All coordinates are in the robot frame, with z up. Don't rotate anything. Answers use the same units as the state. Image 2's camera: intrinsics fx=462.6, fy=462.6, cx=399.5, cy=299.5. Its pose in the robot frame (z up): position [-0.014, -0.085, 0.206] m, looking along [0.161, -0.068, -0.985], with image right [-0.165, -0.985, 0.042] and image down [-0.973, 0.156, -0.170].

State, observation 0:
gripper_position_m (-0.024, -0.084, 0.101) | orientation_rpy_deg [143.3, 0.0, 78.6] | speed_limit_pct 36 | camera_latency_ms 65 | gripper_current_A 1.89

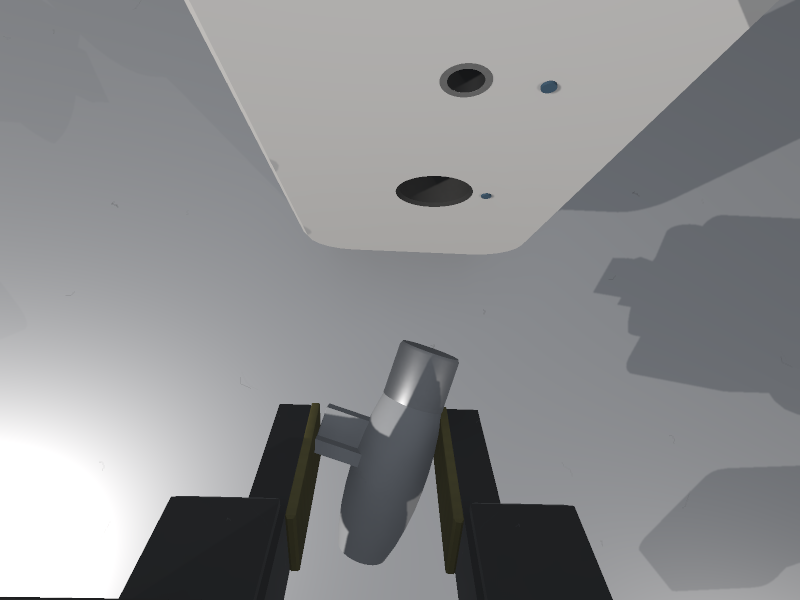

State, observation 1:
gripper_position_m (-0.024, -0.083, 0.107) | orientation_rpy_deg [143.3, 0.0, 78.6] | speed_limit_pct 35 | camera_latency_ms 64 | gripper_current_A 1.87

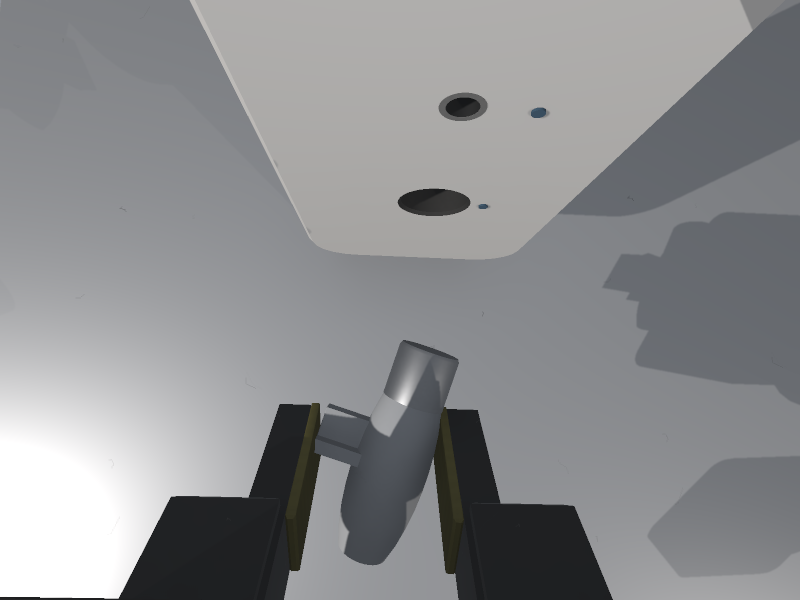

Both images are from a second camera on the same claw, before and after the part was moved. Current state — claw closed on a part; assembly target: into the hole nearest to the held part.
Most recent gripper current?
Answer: 1.87 A
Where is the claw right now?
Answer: (-0.024, -0.083, 0.107)
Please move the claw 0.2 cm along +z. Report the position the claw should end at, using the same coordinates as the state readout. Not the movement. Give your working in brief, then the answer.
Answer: Now at (-0.024, -0.083, 0.107)
Move by (0.000, 0.000, 0.002)
x: -0.024 + 0.000 = -0.024
y: -0.083 + 0.000 = -0.083
z: 0.107 + 0.002 = 0.109
Answer: (-0.024, -0.083, 0.109)
